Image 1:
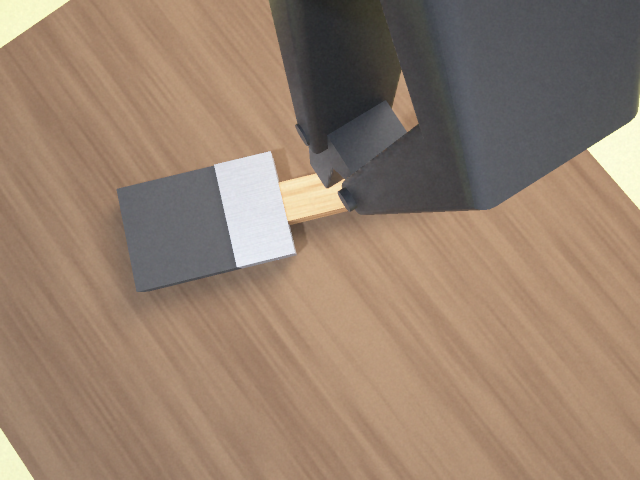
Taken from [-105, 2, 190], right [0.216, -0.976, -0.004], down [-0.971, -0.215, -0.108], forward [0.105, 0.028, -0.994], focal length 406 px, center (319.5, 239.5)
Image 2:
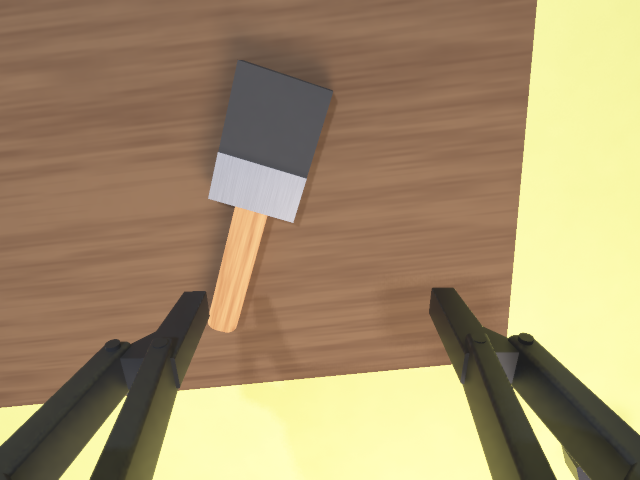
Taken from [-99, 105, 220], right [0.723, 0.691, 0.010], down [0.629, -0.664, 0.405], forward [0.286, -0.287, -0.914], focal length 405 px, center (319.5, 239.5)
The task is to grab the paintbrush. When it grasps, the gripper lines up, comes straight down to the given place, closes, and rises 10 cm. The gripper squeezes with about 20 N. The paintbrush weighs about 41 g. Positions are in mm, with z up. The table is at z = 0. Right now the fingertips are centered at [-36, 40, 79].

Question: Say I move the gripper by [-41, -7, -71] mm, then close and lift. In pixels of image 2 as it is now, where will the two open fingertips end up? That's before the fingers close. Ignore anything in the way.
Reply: [172, 196] and [339, 194]

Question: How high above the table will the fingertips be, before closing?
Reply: 7 mm

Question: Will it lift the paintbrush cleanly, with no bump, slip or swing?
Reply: Yes

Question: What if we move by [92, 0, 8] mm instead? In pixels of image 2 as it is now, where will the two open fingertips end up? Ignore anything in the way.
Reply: [365, 430] and [563, 427]

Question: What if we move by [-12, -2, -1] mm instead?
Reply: [182, 289] and [406, 286]

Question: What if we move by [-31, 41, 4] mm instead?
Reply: [206, 187] and [465, 183]

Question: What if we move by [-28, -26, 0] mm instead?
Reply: [114, 305] and [336, 301]
